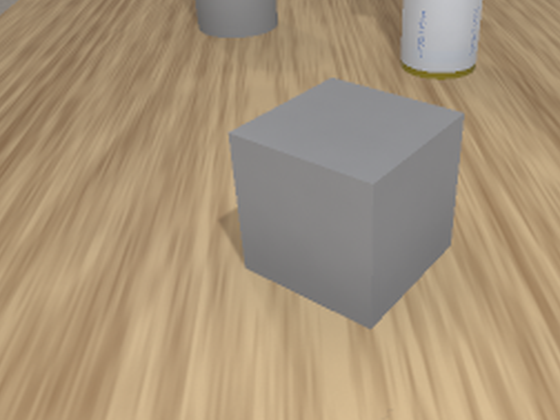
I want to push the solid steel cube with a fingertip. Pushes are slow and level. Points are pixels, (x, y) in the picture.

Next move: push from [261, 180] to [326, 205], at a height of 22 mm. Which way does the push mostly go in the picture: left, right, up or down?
right

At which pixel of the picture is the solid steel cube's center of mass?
[349, 194]

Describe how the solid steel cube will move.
It slides along with almost no turn.
